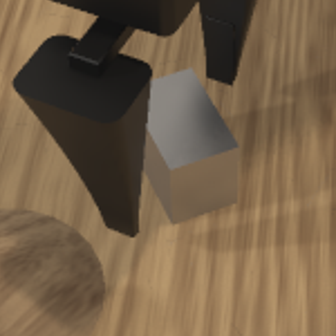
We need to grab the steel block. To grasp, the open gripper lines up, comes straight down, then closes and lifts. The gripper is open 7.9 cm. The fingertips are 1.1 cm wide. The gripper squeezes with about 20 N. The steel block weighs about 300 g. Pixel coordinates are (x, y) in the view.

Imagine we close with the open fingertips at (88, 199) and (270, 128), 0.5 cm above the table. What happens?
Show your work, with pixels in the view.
Way in: clear.
The fingers overlap it by 2.8 cm from their tips.
Width at the pads: 2.7 cm
Once gripped, the pads press on it head-on.
Weight: about 300 g
Center of mass: (182, 146), 0.1 cm horizontally from the middle of where it's gripped
The pads can hold that.
Answer: It's held firmly, and lifts cleanly.
